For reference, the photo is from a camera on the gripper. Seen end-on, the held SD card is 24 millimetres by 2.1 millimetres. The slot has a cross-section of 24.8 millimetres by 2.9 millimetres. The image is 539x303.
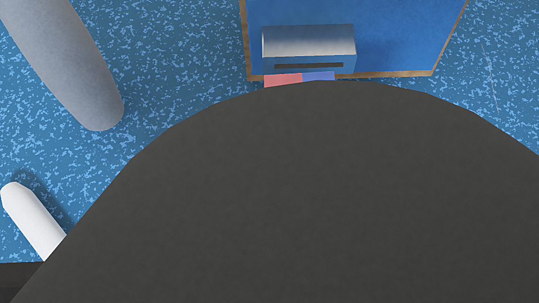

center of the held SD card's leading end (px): (298, 74)
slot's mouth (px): (308, 65)
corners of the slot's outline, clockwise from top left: (274, 64), (344, 62), (343, 67), (274, 68)
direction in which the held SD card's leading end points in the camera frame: [-0.02, -0.90, 0.44]
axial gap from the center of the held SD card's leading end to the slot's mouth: 6 mm
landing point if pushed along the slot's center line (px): (297, 59)
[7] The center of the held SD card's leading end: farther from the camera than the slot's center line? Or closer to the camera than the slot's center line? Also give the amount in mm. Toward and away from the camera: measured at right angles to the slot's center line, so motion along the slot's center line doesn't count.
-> 4 mm closer
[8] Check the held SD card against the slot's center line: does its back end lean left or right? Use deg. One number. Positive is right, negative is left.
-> 0.0
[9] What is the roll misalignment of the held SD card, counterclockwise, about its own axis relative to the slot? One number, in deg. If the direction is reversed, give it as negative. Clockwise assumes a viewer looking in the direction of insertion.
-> 2.9
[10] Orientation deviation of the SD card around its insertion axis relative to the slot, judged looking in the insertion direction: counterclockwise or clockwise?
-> counterclockwise
